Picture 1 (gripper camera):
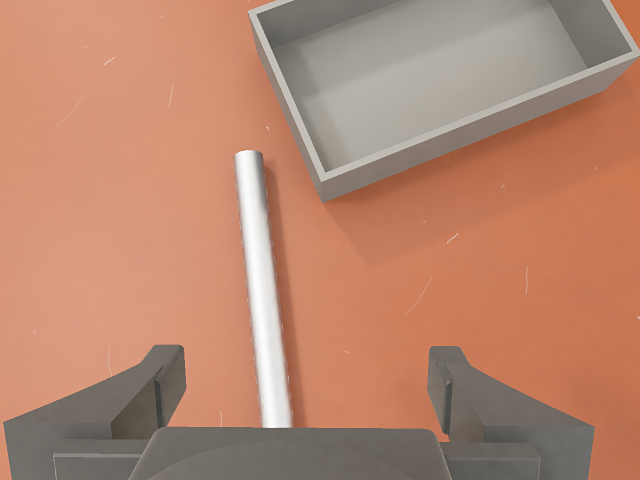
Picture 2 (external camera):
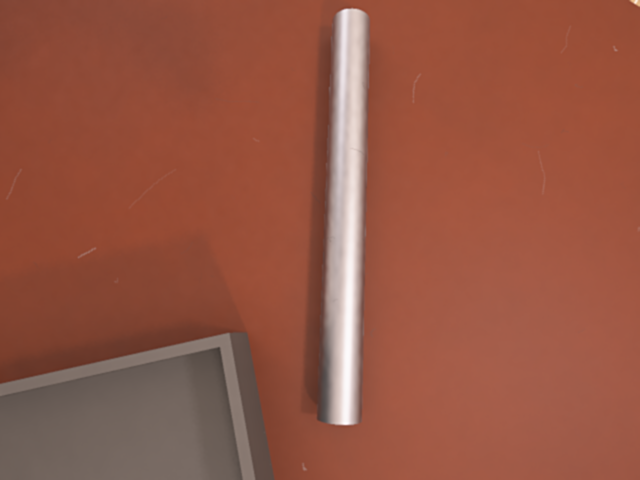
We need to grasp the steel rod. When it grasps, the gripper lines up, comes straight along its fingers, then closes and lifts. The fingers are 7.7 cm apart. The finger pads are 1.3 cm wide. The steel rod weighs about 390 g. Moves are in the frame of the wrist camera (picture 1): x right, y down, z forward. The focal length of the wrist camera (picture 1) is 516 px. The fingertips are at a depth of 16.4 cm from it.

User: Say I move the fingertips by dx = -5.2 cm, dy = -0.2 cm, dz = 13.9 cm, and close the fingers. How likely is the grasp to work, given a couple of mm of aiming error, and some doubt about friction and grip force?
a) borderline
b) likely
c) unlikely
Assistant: b
